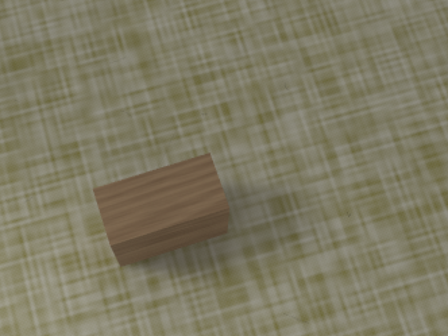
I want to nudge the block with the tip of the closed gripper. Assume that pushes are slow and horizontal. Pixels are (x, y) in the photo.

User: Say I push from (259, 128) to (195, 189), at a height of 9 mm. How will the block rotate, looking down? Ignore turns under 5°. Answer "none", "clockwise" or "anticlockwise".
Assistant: none
